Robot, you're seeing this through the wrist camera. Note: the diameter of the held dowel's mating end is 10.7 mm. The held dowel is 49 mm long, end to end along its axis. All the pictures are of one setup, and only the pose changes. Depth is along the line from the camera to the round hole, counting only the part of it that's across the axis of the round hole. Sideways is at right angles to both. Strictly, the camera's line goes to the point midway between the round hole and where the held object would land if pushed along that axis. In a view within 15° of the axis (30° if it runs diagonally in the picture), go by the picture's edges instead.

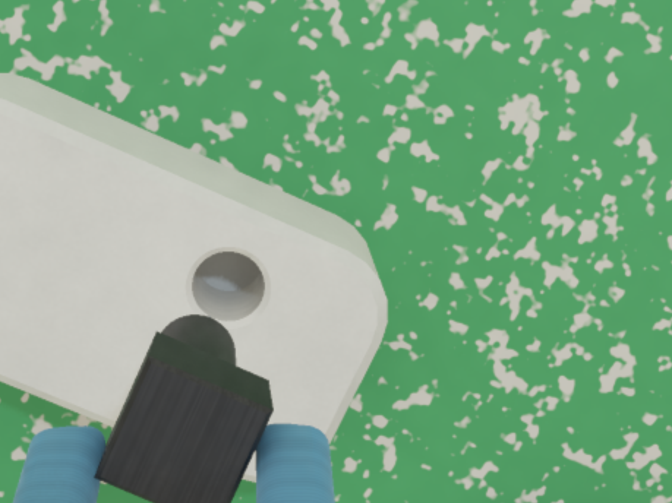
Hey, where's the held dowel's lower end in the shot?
(195, 354)

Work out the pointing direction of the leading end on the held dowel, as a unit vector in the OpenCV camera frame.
[-0.03, -0.14, 0.99]

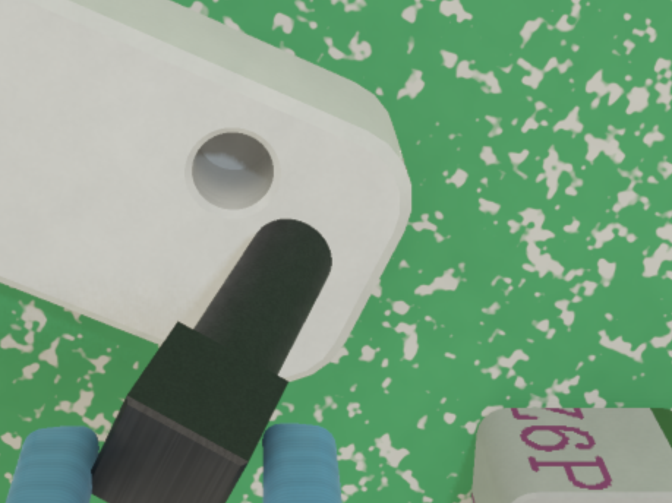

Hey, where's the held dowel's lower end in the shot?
(291, 257)

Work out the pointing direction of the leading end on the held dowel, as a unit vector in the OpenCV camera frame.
[0.27, -0.46, 0.85]

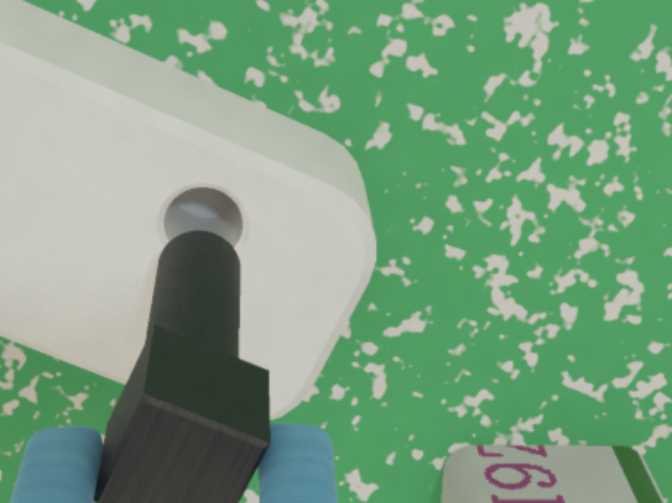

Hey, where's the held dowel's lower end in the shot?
(199, 269)

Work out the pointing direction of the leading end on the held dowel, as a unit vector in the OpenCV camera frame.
[-0.01, -0.42, 0.91]

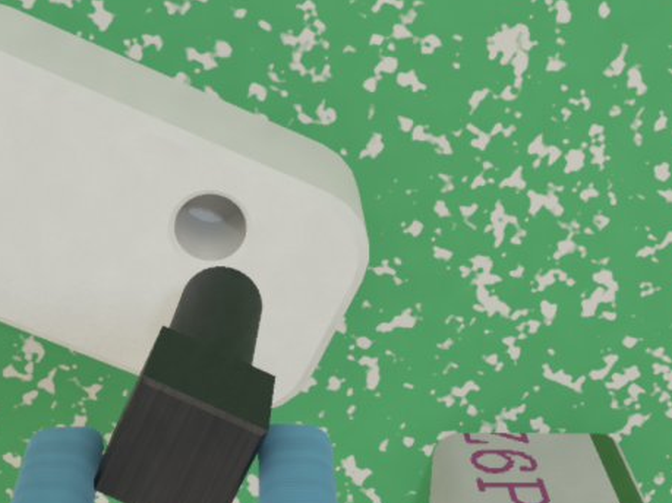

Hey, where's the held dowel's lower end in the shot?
(221, 305)

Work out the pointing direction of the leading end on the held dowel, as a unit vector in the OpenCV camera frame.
[0.05, -0.30, 0.95]

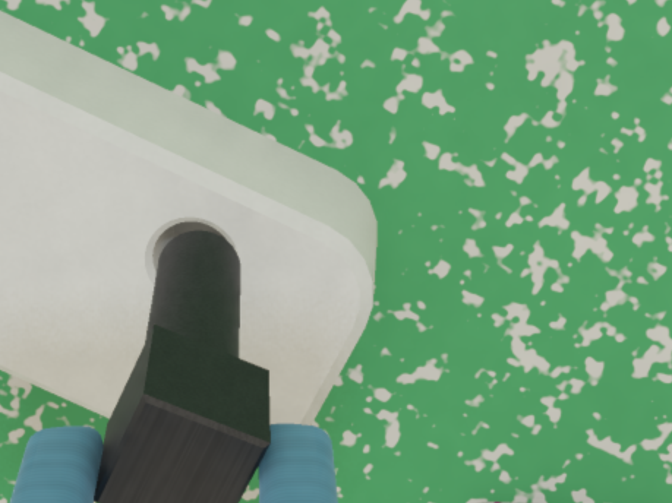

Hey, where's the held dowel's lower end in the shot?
(199, 269)

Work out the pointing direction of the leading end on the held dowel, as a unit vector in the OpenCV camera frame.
[-0.01, -0.42, 0.91]

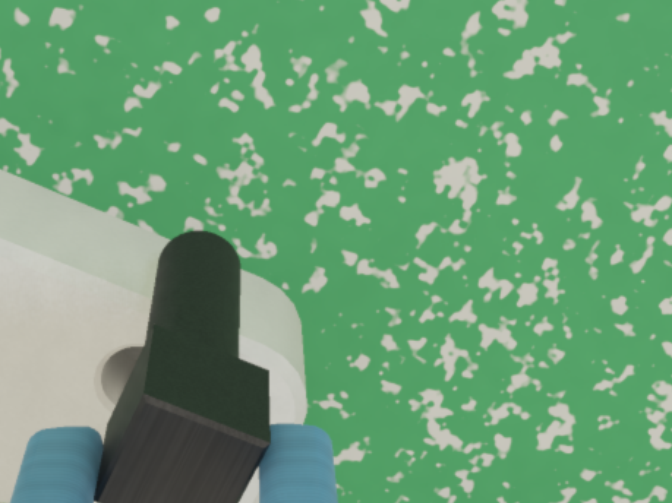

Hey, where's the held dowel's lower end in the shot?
(199, 269)

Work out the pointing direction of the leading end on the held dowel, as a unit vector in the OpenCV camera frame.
[-0.01, -0.42, 0.91]

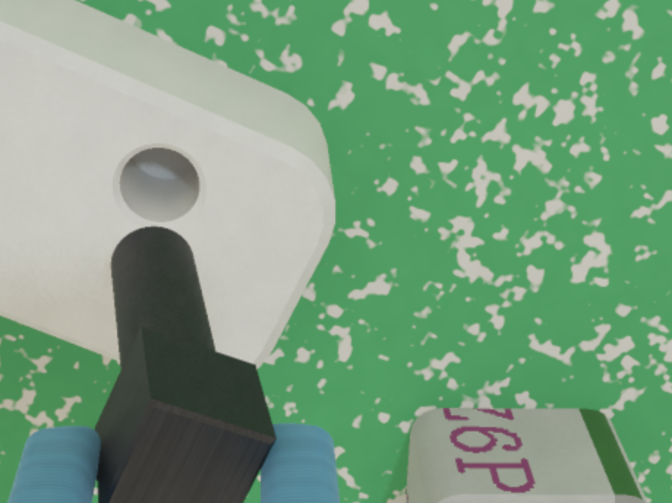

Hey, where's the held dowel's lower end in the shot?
(152, 264)

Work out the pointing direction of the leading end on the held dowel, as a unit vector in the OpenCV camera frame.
[-0.15, -0.44, 0.89]

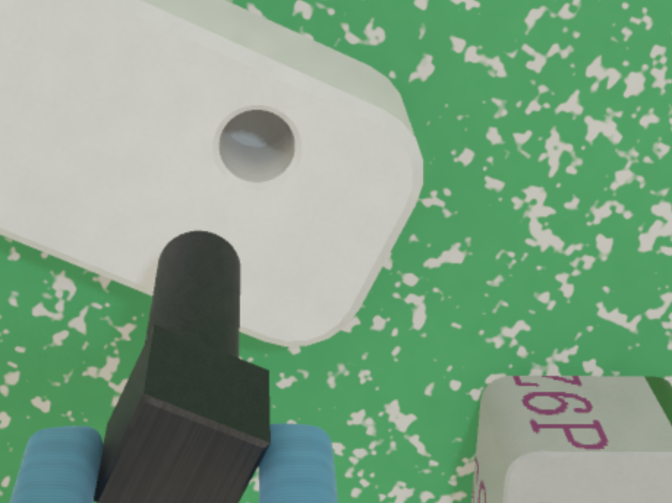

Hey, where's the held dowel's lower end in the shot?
(199, 269)

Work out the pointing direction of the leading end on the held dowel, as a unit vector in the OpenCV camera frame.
[-0.01, -0.42, 0.91]
